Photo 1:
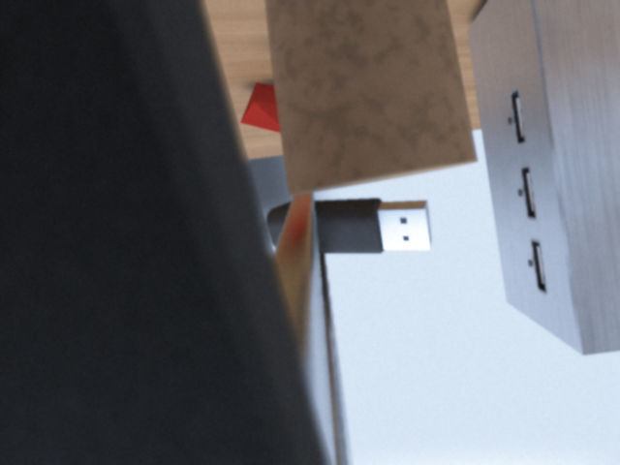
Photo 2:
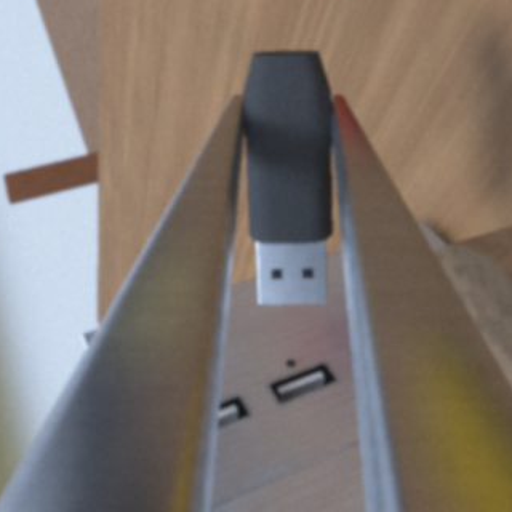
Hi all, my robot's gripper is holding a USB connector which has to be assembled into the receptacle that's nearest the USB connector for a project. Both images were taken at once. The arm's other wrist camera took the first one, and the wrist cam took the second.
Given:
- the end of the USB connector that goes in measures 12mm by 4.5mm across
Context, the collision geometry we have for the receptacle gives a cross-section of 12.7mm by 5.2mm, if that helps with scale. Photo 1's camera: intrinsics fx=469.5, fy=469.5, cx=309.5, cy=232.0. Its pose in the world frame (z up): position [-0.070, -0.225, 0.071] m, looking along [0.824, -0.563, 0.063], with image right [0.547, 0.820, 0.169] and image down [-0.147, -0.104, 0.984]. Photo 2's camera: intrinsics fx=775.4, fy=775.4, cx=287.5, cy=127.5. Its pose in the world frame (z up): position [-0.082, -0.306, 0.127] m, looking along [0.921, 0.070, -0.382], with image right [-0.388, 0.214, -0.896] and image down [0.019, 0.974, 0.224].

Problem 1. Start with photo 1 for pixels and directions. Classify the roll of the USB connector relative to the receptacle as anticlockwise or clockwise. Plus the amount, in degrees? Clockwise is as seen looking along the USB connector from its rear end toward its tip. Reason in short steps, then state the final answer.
Across its tip, its midline runs from [426, 203] to [431, 244]
Matched to the receptacle, that would run from [428, 200] to [429, 248]
So it's rolled about 26° clockwise
=> 26° clockwise
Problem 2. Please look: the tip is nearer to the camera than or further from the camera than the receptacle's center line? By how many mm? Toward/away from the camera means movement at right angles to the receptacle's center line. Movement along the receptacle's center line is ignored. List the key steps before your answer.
Photo 1: tip at [429, 224], receptacle at [528, 192]
Photo 2: tip at [293, 299], receptacle at [302, 382]
Let g be the gap along the axis, d the offset away from photo 1's camera, and s the offset downward in photo 1
s ≈ 3.9 mm
In photo 1 it looks 23.4 mm out along the axis: 0.94 g + 0.33 d - 0.01 s = 23.4
In photo 2 it looks -1.9 mm across the axis (right is positive): -0.53 d - 0.85 s = -1.9
Solving: g = 25.9 mm, d = -2.7 mm
=> 2.7 mm nearer
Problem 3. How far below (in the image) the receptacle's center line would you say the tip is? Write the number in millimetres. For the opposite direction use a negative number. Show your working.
Tip at [429, 224], receptacle at [528, 192]
Gap along the axis ≈ 25.8 mm
Pushed straight in, it lands at [535, 207]
Its miss has a component of 15.8 px toward the bottom of the picture
Scale that way ≈ 4.04 px/mm
Offset = 15.8 / 4.04 = 3.9 mm
=> 3.9
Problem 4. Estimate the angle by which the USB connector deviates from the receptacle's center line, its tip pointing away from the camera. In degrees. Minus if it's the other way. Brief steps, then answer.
If it were straight, the USB connector would be seen about 82° from end-on
It's seen about 98° from end-on
Its rear end leans 98 - 82 = 16° further from the camera, so its tip points nearer to the camera
=> -16
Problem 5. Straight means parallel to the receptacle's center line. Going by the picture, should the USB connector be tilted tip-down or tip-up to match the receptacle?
tip-up
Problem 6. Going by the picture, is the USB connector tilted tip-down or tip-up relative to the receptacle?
tip-down
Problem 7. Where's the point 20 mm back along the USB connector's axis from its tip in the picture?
[352, 226]
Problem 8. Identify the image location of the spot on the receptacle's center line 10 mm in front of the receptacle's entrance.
[487, 199]
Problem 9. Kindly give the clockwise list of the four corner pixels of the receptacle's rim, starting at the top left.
[521, 168], [528, 166], [536, 218], [528, 217]
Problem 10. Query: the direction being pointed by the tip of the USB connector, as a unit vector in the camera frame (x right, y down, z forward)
[0.92, -0.01, -0.38]
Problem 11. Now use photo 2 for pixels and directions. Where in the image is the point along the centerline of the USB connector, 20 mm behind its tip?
[290, 189]
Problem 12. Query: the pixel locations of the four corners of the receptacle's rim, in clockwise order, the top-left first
[268, 384], [324, 362], [337, 380], [279, 403]
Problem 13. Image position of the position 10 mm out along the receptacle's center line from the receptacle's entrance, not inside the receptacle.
[303, 345]
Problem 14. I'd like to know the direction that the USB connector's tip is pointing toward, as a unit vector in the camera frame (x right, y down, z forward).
[0.03, 0.98, 0.20]
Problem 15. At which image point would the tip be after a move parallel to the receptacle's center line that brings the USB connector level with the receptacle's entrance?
[293, 400]
